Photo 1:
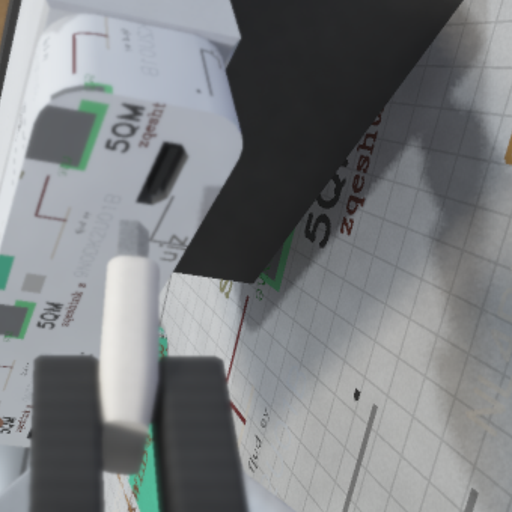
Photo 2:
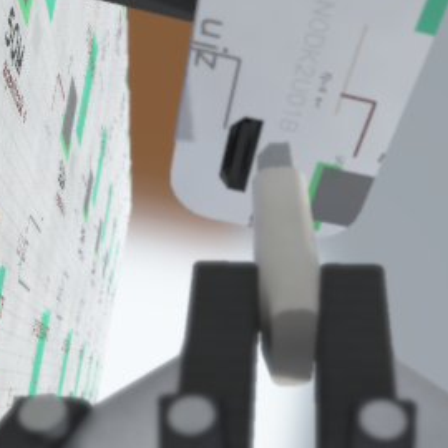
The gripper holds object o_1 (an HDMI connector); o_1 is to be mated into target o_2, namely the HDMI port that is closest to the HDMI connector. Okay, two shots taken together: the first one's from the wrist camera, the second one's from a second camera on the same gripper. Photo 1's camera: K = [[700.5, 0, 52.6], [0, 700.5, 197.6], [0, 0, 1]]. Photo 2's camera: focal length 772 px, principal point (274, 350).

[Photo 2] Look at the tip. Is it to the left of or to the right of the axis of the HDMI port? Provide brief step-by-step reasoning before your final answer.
Tip at (272, 181), HDMI port at (239, 154)
Gap along the axis ≈ 12.1 mm
Pushed straight in, it lands at (274, 133)
Its miss has a component of 33.4 px right
Scale that way ≈ 6.24 px/mm
Offset = 33.4 / 6.24 = 5.4 mm
Answer: Right

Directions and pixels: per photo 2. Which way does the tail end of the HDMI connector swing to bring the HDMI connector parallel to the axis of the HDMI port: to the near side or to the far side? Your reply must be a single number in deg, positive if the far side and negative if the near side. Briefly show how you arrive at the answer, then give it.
If it were straight, the HDMI connector would be seen about 38° from end-on
It's seen about 39° from end-on
Its tail end leans 39 - 38 = 1° to the far side, so its tip points to the near side
Answer: -1

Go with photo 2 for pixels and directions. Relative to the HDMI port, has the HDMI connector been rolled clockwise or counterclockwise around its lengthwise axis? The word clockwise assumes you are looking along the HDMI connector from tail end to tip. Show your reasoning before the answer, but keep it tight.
Across its tip, its midline runs from (257, 181) to (287, 180)
Matched to the HDMI port, that would run from (257, 179) to (287, 183)
So it's rolled about 13° counterclockwise
Answer: Counterclockwise

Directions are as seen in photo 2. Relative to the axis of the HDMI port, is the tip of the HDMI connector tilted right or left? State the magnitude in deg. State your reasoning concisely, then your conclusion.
Tip at (272, 181)
30 mm back along its center line: (291, 336)
If it were straight, that would be at (267, 333)
The difference has a component of 24.9 px right
At about 8.08 px/mm, that's 24.9 / 8.08 = 3.1 mm
Its tail end leans asin(3.1 / 30) = 6° that way, so its tip points left
Answer: 6° left

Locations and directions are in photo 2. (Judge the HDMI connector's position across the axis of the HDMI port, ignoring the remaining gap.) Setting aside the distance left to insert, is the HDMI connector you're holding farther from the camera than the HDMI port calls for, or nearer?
Nearer

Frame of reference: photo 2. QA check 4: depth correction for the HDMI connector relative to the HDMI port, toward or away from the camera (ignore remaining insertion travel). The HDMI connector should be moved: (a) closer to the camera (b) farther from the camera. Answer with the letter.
b

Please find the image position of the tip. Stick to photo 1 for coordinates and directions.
(131, 249)

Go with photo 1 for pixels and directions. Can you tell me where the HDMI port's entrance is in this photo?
(163, 175)

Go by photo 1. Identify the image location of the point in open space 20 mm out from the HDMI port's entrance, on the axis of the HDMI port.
(176, 275)

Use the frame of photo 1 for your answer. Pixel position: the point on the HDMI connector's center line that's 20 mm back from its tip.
(126, 362)

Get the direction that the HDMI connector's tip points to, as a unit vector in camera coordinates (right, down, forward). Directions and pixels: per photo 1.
[0.11, -0.71, 0.69]

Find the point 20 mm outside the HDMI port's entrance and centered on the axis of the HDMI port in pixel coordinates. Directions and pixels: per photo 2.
(232, 237)

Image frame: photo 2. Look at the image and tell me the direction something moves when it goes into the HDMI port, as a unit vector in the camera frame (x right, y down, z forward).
[0.02, -0.77, 0.64]

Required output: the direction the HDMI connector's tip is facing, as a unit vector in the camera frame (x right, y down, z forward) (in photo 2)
[-0.08, -0.78, 0.62]

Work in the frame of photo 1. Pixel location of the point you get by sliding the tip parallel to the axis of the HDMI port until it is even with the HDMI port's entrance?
(126, 193)
